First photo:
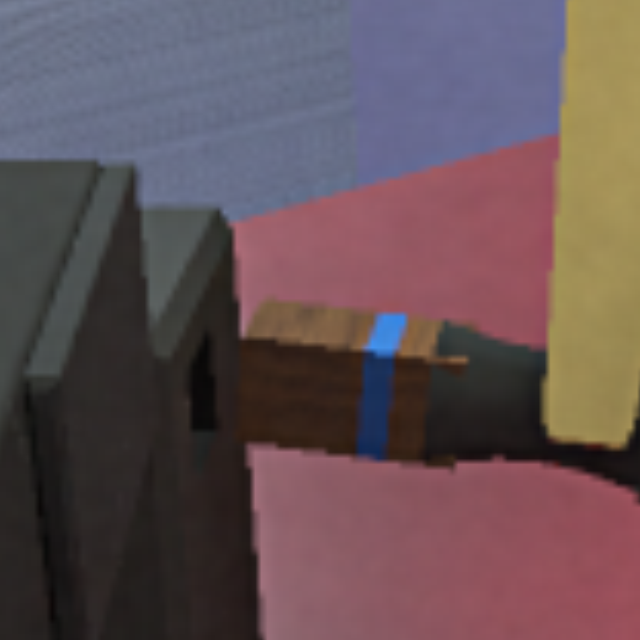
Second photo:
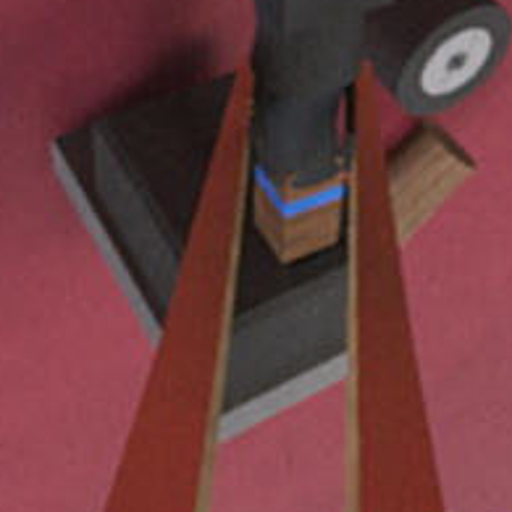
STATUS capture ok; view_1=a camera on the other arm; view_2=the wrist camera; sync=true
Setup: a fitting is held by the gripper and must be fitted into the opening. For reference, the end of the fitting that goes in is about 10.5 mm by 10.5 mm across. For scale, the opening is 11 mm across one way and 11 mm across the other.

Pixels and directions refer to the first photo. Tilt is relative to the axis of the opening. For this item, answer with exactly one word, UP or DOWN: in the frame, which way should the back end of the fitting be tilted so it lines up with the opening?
UP

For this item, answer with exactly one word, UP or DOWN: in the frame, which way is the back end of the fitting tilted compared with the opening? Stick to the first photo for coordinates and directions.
DOWN

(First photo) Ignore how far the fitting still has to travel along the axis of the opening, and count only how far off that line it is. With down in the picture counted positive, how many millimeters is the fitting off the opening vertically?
-3 mm

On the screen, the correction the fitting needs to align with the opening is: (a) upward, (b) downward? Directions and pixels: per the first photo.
(b) downward

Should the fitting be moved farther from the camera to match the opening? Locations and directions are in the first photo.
No

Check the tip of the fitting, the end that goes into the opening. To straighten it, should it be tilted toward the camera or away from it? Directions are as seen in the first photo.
Away from it

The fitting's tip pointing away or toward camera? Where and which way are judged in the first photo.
toward
